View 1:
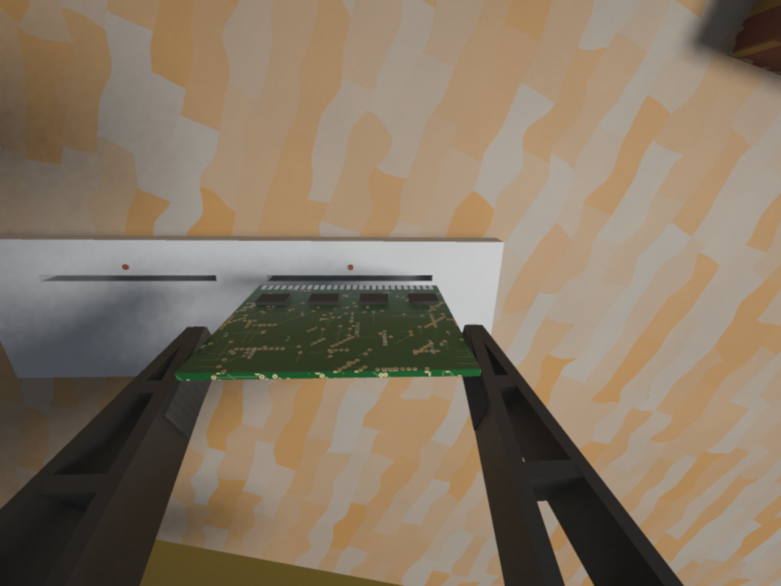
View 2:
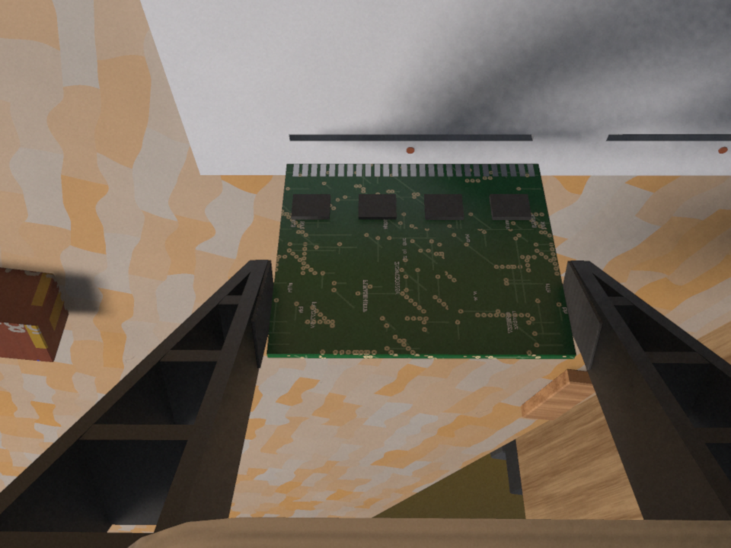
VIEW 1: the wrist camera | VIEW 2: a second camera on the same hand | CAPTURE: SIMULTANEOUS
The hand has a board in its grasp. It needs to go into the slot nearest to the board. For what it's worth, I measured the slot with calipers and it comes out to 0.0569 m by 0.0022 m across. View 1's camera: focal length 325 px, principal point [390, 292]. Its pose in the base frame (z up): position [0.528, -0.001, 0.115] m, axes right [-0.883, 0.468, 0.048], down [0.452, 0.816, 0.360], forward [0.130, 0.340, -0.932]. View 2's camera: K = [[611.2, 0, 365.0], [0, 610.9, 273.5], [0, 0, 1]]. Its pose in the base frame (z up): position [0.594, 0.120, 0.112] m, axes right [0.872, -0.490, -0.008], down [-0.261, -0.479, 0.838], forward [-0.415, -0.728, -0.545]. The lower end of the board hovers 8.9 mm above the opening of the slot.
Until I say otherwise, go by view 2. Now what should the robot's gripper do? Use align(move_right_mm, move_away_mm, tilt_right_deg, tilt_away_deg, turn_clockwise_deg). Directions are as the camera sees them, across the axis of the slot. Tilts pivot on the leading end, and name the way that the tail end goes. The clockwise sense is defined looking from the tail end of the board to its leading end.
align(0.1, 0.2, 0, 0, 0)
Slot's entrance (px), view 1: [350, 278]
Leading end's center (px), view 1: [349, 287]
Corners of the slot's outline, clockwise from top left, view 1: [267, 274], [431, 275], [431, 281], [268, 281]
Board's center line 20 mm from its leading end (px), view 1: [344, 313]
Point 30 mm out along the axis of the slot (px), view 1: [343, 314]
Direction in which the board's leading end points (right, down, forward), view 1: [-0.05, -0.36, 0.93]
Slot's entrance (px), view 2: [411, 137]
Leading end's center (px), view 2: [412, 165]
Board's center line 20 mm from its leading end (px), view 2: [415, 236]
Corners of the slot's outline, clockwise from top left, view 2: [289, 134], [533, 134], [531, 141], [290, 141]
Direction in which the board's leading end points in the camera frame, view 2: [0.01, -0.84, 0.55]
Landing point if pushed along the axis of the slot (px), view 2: [410, 137]
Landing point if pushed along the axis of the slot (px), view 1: [351, 278]
